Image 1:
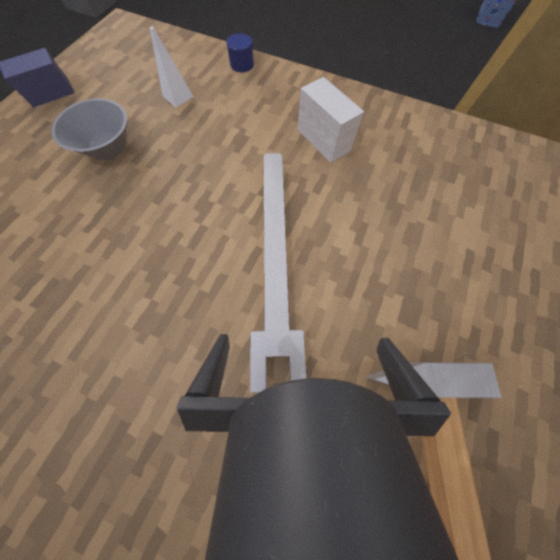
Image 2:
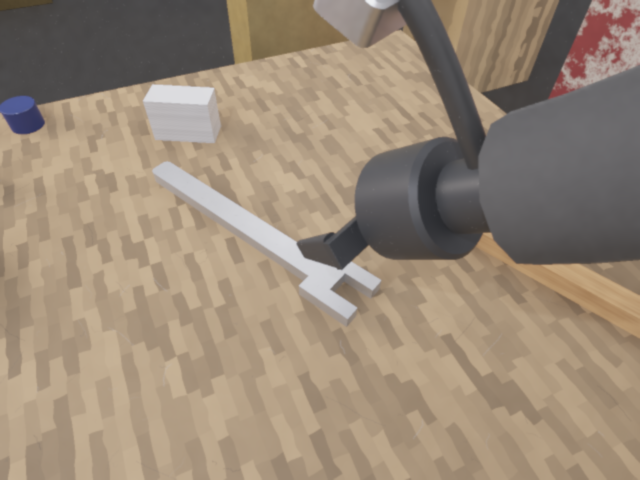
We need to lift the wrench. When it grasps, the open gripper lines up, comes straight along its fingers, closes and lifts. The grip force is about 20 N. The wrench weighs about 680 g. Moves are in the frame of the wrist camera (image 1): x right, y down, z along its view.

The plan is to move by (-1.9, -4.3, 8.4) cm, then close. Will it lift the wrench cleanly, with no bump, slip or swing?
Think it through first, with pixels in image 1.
Open fingertips: (228, 275) and (322, 277)
Their height above the table: 1.3 cm
Way in: clear.
The fingers overlap it by 0.9 cm from their tips.
Width at the pads: 2.2 cm
Once gripped, the pads press on it head-on.
Weight: about 680 g
Center of mass: (275, 264)
The pads can hold that.
Answer: Yes.

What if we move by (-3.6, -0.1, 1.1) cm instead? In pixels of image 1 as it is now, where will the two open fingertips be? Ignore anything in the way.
(180, 335) and (318, 338)

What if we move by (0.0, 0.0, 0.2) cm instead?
(229, 340) and (376, 343)

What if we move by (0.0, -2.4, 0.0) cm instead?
(229, 304) and (377, 307)
